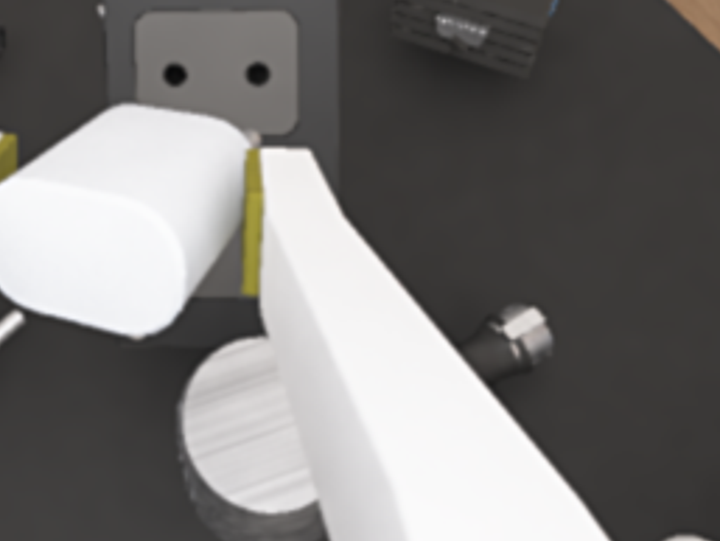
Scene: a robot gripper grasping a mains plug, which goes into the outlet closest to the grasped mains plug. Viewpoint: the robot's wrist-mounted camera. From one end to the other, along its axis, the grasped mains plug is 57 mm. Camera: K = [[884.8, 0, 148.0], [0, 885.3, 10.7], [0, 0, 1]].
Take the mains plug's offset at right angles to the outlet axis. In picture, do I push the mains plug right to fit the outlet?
Yes

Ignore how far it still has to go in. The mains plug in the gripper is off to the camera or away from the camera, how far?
Away from the camera, 5.1 mm.

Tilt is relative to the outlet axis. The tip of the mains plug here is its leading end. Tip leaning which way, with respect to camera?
Toward the camera.

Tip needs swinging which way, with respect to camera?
Away from the camera.

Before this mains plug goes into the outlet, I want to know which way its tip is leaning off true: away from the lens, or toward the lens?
Toward the lens

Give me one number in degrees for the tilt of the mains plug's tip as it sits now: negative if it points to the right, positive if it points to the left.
-17.1°

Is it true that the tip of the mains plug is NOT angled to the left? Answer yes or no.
yes

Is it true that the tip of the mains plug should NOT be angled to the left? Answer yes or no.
no

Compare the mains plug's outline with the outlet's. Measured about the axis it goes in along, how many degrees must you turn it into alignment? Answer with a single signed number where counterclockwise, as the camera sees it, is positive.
+3.6 degrees
